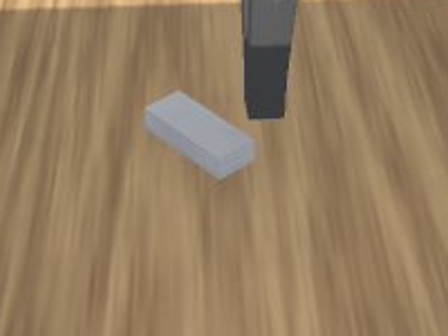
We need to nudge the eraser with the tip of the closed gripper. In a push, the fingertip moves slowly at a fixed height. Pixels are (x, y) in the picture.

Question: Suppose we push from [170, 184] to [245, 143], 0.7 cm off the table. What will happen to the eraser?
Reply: It slides, and turns counterclockwise by about 50° (seen from above).

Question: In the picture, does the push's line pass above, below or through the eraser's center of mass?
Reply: Below it

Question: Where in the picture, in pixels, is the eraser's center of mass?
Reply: [198, 133]

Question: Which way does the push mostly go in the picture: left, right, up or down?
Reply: right
